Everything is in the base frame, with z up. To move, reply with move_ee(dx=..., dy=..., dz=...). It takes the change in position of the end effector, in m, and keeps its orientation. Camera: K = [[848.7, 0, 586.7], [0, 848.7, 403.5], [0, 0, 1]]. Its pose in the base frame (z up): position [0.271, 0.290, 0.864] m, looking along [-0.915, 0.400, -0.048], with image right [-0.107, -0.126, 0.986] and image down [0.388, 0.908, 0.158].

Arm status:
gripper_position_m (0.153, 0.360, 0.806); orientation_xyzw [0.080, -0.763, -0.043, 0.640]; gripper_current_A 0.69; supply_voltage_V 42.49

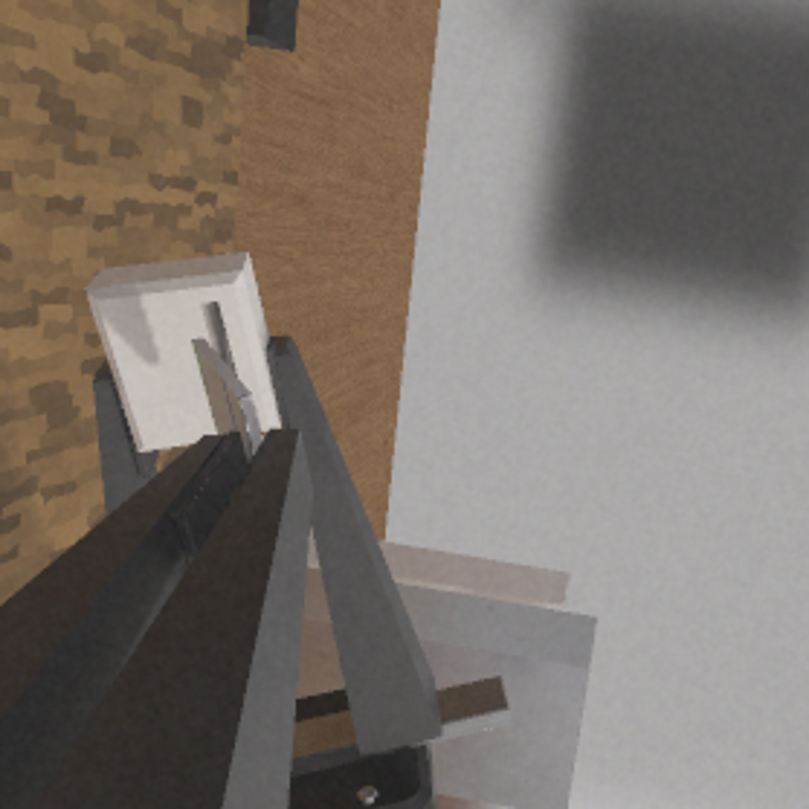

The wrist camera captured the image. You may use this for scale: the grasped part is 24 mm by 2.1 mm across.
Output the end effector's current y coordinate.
0.360 m
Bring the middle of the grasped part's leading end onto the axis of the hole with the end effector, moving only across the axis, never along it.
move_ee(dx=0.000, dy=0.000, dz=0.000)
